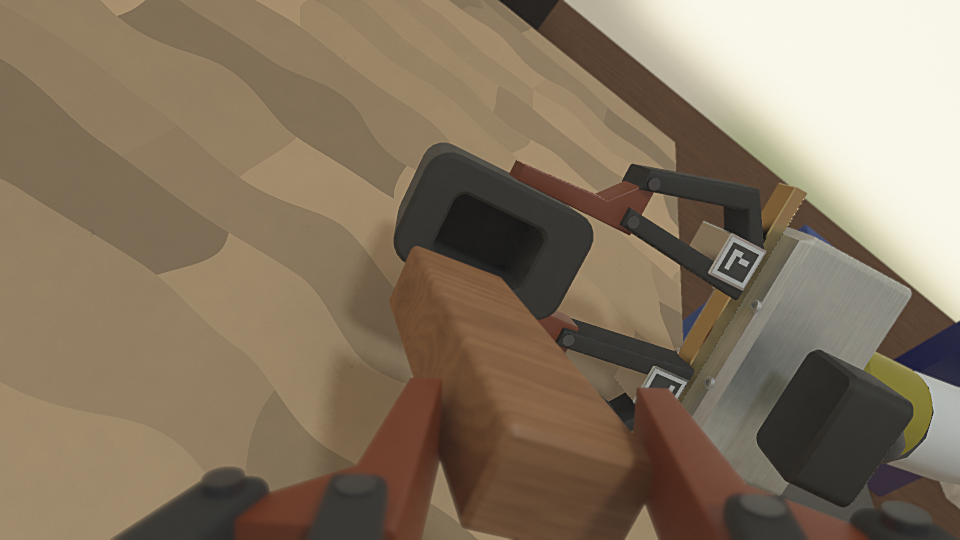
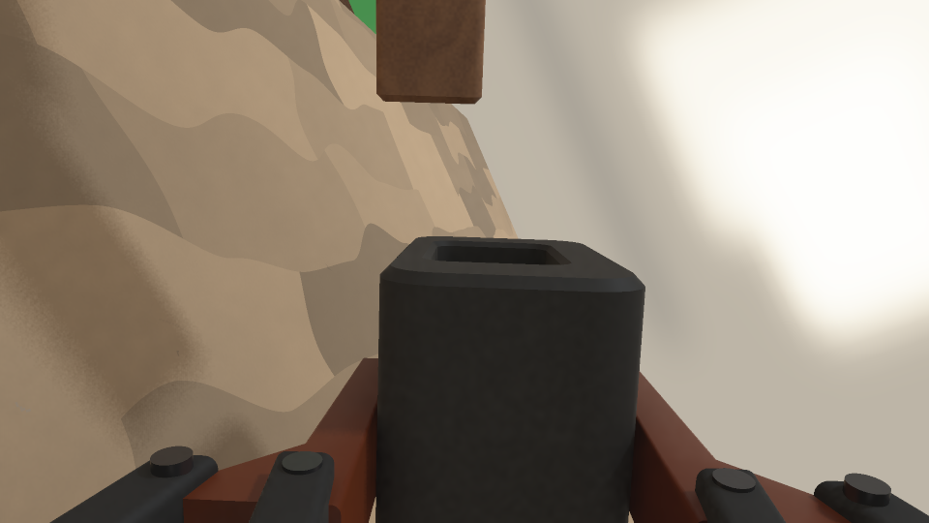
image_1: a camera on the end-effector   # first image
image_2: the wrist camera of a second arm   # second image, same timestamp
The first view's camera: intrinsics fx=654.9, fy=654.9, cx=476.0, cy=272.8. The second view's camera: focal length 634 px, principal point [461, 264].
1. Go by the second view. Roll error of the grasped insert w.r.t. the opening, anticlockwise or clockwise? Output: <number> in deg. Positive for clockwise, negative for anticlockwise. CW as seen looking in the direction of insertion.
-2

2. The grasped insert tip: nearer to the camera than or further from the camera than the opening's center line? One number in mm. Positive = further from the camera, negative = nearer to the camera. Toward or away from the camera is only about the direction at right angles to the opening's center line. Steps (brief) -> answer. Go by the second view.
The second view: tip at [431, 99], opening at [494, 251]
The first view: tip at [446, 290], opening at [489, 243]
Let g be the gap along the axis, d the offset away from the second view's camera, and s the offset to the right in the second view
s ≈ -12.8 mm
In the second view it looks 28.8 mm out along the axis: 0.99 g + 0.11 d + 0.01 s = 28.8
In the first view it looks 6.0 mm out along the axis: 0.23 g - 0.77 d - 0.59 s = 6.0
Solving: g = 28.1 mm, d = 10.4 mm
Final answer: 10.4

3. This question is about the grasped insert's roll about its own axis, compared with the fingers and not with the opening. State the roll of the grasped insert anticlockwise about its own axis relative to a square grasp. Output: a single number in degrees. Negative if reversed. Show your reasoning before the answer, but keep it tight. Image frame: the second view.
Across its tip, its midline runs from [390, 97] to [472, 100]
Square in the fingers, that would run from [392, 98] to [468, 99]
So it's rolled about 24° clockwise
Final answer: -24

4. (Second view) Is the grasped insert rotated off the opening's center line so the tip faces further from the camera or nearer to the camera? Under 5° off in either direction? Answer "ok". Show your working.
Tip at [431, 99]
10 mm back along its center line: [432, 44]
If it were straight, that would be at [432, 45]
The difference has a component of 1.9 px nearer to the camera
At about 1.14 px/mm, that's 1.9 / 1.14 = 1.7 mm
Its rear end leans asin(1.7 / 10) = 10° that way, so its tip points further from the camera
Final answer: Further

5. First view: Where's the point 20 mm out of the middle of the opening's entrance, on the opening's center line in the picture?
[496, 258]

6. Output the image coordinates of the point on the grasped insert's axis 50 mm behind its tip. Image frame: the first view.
[492, 371]

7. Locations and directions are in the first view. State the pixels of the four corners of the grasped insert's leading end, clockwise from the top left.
[415, 248], [498, 279], [475, 328], [392, 300]

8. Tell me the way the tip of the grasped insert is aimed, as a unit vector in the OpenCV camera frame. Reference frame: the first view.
[-0.24, -0.32, 0.92]

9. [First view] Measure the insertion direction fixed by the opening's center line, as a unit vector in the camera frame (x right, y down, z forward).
[-0.09, -0.25, 0.96]

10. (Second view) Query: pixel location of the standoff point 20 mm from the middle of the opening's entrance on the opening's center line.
[498, 139]

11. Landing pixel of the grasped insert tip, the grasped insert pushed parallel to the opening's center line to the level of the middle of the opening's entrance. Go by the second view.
[427, 243]

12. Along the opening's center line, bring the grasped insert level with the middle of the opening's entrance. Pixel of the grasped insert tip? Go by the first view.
[442, 265]

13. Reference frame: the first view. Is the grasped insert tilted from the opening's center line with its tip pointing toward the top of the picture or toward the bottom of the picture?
Up

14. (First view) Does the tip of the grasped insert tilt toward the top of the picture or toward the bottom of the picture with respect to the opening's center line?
Up
